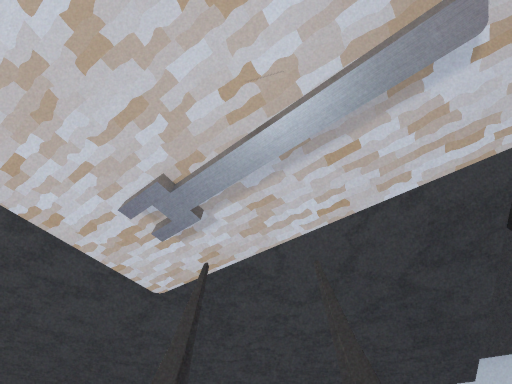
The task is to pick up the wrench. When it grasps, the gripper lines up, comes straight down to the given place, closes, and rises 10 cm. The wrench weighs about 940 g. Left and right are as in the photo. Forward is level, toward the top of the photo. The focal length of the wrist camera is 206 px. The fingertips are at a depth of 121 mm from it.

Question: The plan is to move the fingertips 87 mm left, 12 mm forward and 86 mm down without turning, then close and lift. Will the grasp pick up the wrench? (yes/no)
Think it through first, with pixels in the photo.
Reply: Open fingertips: (126, 173) and (195, 171)
Their height above the table: 5 mm
Way in: a finger hits the wrench at (195, 178).
Answer: no

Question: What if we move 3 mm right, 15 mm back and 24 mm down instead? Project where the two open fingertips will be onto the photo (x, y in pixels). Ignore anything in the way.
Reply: (221, 248) and (307, 246)

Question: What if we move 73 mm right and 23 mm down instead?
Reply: (321, 234) and (413, 232)

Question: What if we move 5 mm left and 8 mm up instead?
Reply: (196, 276) and (307, 274)

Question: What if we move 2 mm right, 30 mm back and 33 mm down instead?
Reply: (223, 252) and (300, 251)

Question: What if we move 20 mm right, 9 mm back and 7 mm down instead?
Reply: (243, 263) and (341, 261)

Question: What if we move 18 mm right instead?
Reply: (239, 264) and (345, 262)

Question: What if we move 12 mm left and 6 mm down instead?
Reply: (190, 256) and (292, 253)

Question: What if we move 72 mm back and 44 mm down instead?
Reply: (226, 270) and (291, 269)
